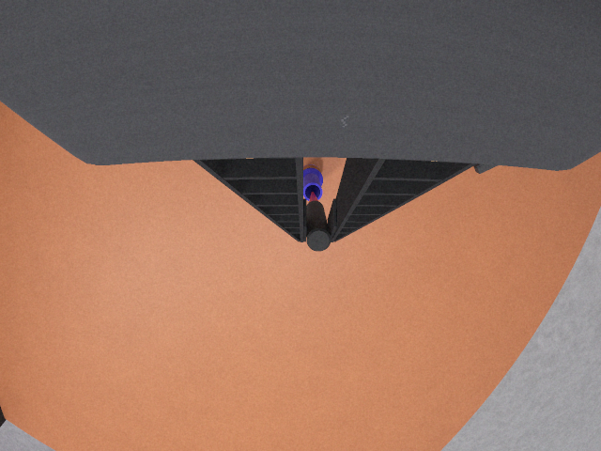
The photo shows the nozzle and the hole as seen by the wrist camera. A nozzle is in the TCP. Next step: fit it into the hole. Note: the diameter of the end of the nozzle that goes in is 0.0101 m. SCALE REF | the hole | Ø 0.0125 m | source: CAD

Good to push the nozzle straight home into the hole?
Yes. It's lined up and straight, so guide it straight in.
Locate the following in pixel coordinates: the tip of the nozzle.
(312, 192)
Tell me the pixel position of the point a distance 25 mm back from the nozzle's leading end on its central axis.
(313, 199)
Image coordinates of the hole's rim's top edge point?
(312, 184)
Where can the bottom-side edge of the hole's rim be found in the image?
(312, 199)
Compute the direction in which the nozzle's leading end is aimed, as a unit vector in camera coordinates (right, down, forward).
[0.00, -0.30, 0.96]
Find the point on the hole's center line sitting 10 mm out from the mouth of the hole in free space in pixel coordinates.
(313, 194)
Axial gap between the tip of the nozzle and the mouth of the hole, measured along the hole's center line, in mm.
Unclear when looking along the axis: about 0 to 16 mm. A side view would settle it.
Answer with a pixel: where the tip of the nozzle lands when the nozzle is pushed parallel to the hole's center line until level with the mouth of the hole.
(312, 192)
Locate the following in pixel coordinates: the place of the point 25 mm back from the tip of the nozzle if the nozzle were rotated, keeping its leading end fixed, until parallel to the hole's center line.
(313, 199)
